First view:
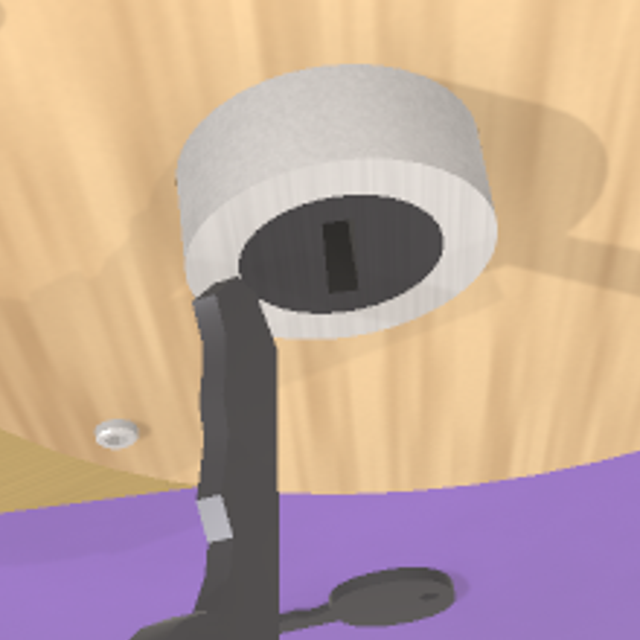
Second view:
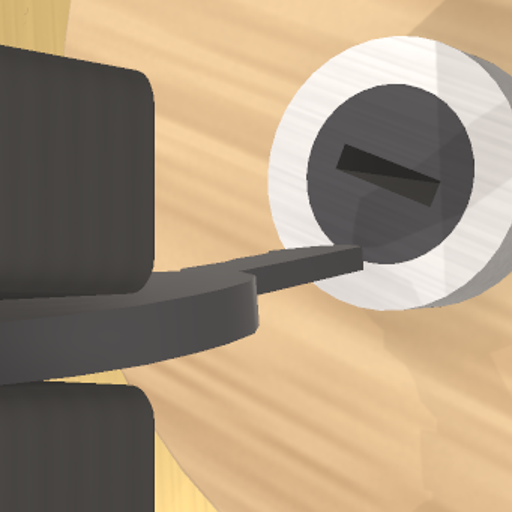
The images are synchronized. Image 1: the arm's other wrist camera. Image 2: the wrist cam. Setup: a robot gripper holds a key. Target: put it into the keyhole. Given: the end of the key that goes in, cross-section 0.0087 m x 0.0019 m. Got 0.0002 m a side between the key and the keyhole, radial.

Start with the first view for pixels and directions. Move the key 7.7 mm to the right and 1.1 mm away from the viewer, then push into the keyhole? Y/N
No. Swing the key's tail end 6° to the right, pivoting on its tip. Twist it 25° clockwise, as seen from its tail end. Then make that move, and push it straight in.
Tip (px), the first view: [235, 288]
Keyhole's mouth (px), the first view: [340, 257]
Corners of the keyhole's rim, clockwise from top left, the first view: [321, 222], [354, 218], [358, 289], [328, 293]
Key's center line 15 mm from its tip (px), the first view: [233, 483]
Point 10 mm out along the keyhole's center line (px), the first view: [359, 378]
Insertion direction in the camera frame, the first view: [-0.09, -0.88, 0.46]
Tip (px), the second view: [331, 256]
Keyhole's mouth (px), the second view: [386, 174]
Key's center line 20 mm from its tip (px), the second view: [196, 284]
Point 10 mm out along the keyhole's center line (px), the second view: [332, 167]
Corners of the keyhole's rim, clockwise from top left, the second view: [345, 143], [441, 181], [430, 207], [335, 168]
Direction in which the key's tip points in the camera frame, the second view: [0.59, -0.15, 0.79]
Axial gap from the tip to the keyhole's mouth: 2.1 mm
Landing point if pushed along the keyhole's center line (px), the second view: [342, 256]
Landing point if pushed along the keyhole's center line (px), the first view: [232, 263]
